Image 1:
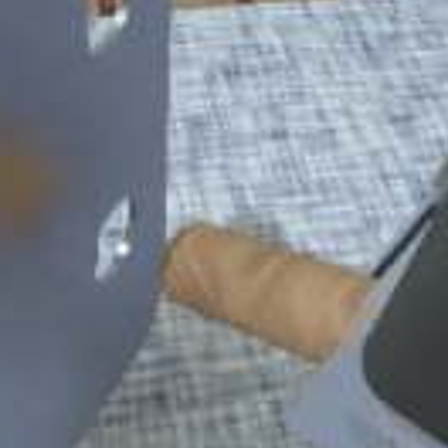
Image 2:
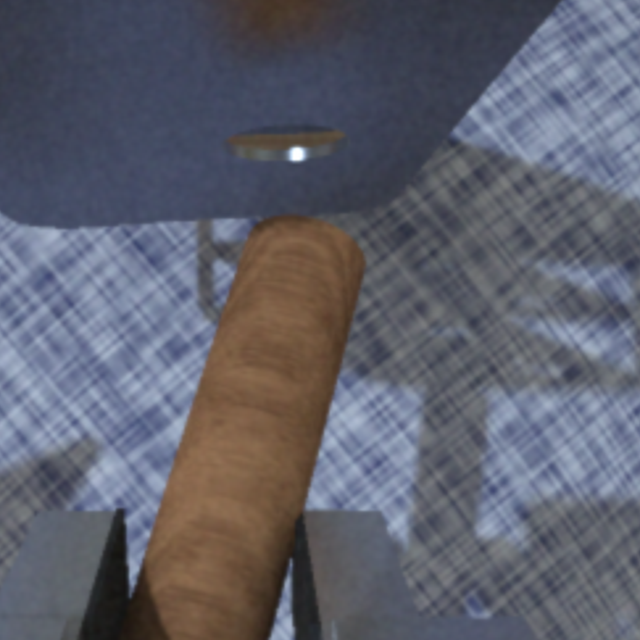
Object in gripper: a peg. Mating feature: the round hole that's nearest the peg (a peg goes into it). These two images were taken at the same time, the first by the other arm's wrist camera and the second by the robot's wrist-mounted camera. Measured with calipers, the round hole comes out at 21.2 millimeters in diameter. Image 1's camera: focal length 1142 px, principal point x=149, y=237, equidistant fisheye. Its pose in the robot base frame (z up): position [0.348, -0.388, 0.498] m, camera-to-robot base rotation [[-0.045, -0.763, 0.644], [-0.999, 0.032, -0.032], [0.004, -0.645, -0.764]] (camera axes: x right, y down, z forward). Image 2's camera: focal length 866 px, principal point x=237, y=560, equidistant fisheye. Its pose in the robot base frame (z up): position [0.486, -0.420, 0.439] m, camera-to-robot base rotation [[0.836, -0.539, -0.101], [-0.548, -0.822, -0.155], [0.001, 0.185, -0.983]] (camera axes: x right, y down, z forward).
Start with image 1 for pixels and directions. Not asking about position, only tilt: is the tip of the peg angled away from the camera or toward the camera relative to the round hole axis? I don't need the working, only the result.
away

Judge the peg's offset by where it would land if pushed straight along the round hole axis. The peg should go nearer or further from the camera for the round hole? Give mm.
Nearer, 1 mm.

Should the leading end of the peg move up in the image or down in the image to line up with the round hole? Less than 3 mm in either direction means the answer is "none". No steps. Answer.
none

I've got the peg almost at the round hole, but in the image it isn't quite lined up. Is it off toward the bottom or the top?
top

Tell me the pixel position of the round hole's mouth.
x=115, y=239

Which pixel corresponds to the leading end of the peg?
x=194, y=264

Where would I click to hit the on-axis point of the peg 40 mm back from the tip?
x=321, y=312

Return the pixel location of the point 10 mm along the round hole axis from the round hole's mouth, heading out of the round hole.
x=153, y=255

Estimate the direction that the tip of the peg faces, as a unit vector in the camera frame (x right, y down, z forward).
[-0.61, -0.23, 0.76]

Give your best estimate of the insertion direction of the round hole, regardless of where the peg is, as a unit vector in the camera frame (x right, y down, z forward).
[-0.88, -0.36, 0.30]

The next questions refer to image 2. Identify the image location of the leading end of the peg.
x=305, y=254

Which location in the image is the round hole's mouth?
x=286, y=143

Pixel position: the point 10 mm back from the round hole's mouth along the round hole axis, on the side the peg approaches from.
x=289, y=200

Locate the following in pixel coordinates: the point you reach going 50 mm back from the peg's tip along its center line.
x=224, y=534

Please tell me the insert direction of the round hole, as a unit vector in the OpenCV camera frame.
[-0.05, -0.98, -0.19]

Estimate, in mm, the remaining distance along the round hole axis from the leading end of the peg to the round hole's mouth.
19 mm

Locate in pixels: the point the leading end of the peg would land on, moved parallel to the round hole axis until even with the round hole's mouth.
x=299, y=143

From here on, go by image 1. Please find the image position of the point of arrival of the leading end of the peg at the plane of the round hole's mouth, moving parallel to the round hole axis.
x=119, y=233

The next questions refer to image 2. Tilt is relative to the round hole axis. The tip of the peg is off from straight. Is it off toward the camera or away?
away
